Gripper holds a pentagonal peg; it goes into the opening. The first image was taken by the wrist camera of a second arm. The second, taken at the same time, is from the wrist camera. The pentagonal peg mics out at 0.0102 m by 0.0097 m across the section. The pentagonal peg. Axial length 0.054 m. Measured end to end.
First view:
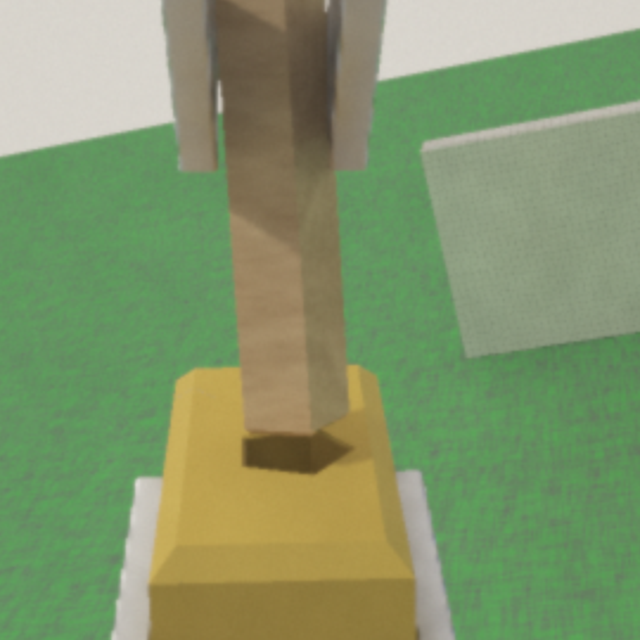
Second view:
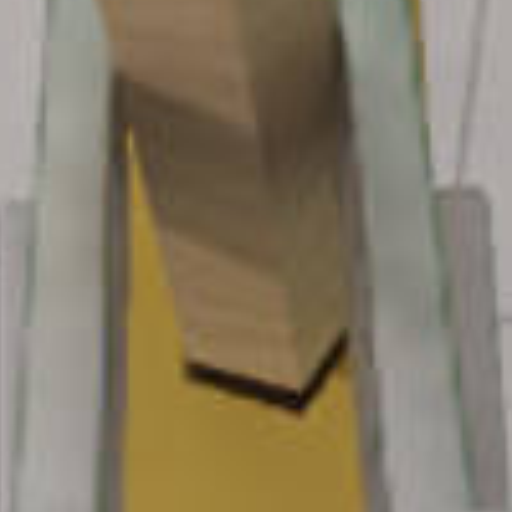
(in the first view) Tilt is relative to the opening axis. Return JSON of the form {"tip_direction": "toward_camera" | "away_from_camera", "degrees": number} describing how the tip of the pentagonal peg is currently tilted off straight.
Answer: {"tip_direction": "toward_camera", "degrees": 5}
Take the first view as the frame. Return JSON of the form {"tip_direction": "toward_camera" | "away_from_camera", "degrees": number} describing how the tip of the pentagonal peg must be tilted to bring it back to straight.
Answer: {"tip_direction": "away_from_camera", "degrees": 5}
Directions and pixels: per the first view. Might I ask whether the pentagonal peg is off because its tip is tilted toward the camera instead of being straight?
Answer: Yes
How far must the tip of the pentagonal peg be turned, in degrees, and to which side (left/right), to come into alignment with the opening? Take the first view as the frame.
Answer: 2 degrees, left
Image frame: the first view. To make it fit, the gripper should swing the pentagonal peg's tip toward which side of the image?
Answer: Left
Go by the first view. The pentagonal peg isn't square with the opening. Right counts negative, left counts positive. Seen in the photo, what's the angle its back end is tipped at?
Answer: 2°
